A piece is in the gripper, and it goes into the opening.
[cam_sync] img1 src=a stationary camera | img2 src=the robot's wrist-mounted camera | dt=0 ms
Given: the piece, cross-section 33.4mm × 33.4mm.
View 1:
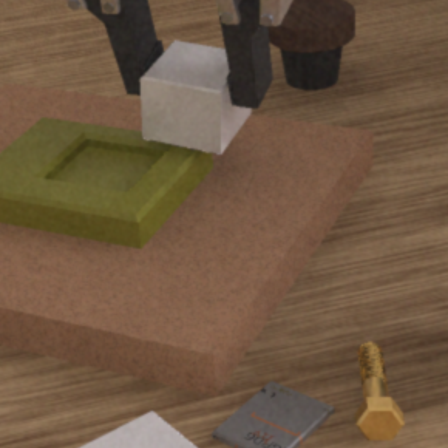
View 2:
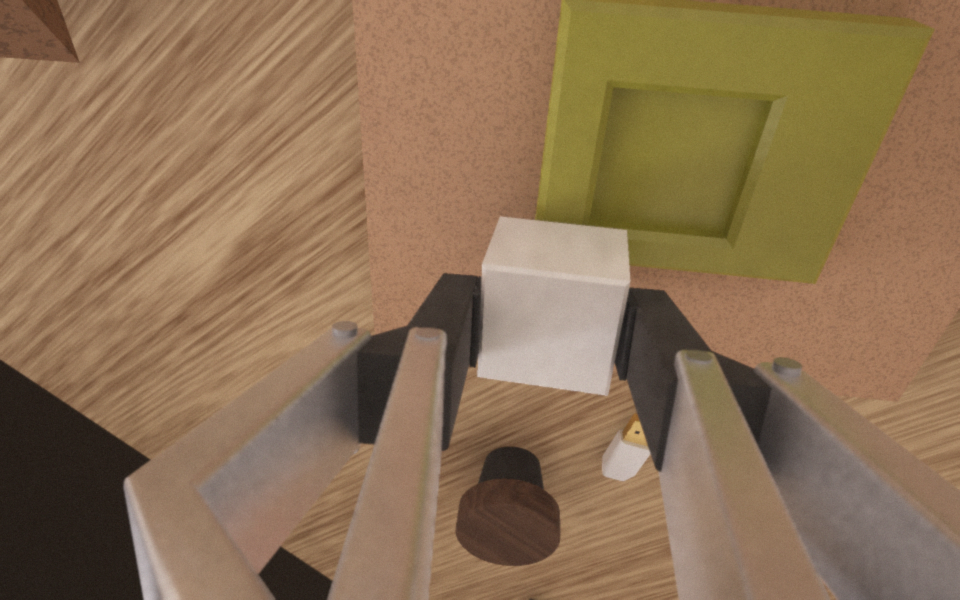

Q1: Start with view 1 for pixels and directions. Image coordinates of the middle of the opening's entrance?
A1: (104, 160)
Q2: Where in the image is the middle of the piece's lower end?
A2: (197, 127)
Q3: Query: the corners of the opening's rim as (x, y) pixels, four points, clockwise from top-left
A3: (40, 175), (85, 134), (167, 146), (125, 189)
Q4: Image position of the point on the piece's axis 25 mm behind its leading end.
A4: (196, 73)
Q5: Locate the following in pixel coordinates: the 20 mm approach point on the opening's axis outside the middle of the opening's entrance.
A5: (99, 114)
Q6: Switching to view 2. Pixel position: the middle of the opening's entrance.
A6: (674, 171)
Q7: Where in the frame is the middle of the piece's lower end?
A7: (556, 276)
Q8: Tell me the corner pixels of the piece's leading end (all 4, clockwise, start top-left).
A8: (503, 218), (622, 231), (604, 329), (497, 315)
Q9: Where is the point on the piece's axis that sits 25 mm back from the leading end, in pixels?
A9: (549, 326)
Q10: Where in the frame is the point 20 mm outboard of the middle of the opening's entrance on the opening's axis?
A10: (689, 208)
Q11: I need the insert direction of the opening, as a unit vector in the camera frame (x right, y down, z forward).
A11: [0.09, -0.58, 0.81]
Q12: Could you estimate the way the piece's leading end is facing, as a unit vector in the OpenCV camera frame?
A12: [0.17, -0.51, 0.84]
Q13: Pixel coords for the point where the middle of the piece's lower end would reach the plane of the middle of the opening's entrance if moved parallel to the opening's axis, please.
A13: (556, 271)
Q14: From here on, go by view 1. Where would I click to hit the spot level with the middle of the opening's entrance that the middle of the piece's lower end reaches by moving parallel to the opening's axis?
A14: (197, 133)
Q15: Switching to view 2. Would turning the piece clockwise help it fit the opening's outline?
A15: Yes.
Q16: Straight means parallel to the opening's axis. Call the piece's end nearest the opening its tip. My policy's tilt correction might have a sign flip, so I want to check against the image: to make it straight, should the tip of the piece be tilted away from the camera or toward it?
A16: The tip should be tilted toward the camera.
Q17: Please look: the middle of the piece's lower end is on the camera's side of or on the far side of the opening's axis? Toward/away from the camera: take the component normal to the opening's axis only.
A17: far side
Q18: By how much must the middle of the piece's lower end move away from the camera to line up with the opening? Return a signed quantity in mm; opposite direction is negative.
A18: -23
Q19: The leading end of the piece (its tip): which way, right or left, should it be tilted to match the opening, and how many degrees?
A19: Left, 3°
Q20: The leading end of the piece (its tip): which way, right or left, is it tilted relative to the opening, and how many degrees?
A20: Right, 3°
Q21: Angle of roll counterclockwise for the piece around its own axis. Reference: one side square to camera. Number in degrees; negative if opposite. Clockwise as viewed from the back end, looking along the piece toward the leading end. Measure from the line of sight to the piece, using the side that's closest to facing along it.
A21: 1
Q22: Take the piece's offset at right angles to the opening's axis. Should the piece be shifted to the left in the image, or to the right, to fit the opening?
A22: It should be shifted to the right.
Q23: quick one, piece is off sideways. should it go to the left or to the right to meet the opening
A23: to the right
